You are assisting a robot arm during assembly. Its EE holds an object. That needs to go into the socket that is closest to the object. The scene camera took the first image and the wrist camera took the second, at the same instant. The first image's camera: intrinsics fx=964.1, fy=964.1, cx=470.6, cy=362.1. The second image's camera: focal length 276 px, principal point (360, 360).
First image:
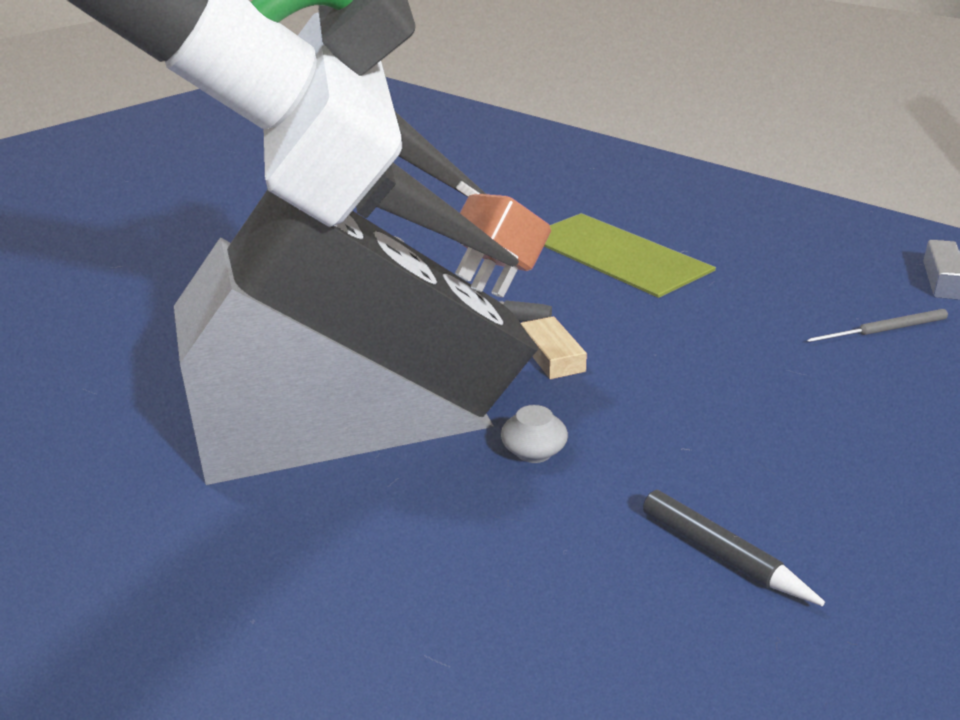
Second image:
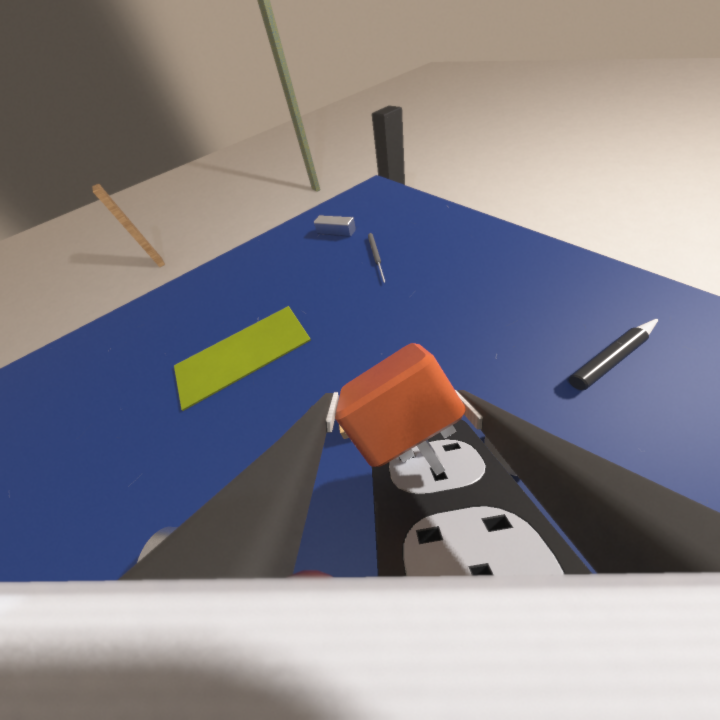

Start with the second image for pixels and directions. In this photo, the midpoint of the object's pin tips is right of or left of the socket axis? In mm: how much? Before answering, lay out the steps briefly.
Tip at (434, 457), socket at (434, 462)
Gap along the axis ≈ 6.4 mm
Pushed straight in, it lands at (436, 469)
Its miss has a component of 1.2 px right
Scale that way ≈ 2.3 px/mm
Offset = 1.2 / 2.3 = 0.5 mm
=> Right, 0.5 mm
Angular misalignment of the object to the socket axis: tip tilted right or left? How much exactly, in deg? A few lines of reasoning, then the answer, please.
Tip at (434, 457)
30 mm back along its center line: (397, 402)
If it were straight, that would be at (422, 392)
The difference has a component of 26.4 px left
At about 2.47 px/mm, that's 26.4 / 2.47 = 10.7 mm
Its back end leans asin(10.7 / 30) = 21° that way, so its tip points right
=> Right, 21°
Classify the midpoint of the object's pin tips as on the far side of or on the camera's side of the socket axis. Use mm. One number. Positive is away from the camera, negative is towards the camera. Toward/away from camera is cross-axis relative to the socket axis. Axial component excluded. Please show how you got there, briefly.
The second image: tip at (434, 457), socket at (434, 462)
The first image: tip at (472, 284), socket at (473, 298)
Let g be the gap along the axis, d the offset away from the second image's camera, and s the offset to the right in the second image
s ≈ 0.5 mm
In the second image it looks 2.2 mm out along the axis: 0.82 g + 0.57 d = 2.2
In the first image it looks -4.7 mm across the axis (right is positive): 0.92 d + 0.38 s = -4.7
Solving: g = 6.4 mm, d = -5.3 mm
=> -5.3
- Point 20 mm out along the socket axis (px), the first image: (496, 268)
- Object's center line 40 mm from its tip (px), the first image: (507, 217)
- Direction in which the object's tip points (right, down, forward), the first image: [-0.45, 0.89, -0.07]
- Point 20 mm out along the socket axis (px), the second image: (426, 422)
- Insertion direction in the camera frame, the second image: [0.22, 0.95, 0.21]
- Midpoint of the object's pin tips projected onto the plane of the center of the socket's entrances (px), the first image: (465, 293)
